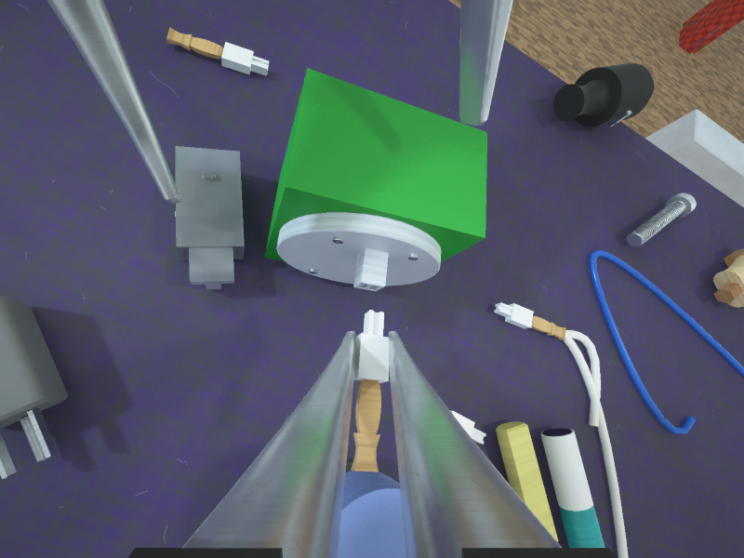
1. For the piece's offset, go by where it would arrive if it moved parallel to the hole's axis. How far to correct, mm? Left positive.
3.0 mm

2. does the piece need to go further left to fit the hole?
yes

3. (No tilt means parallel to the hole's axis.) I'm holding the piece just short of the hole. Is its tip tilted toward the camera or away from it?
Away from the camera.

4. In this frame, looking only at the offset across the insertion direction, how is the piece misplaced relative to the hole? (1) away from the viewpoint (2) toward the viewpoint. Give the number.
2

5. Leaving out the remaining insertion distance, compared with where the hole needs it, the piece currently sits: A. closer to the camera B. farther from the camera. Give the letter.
A

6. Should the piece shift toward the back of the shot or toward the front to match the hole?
Toward the back

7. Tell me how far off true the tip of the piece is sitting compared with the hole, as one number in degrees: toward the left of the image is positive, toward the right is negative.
2°
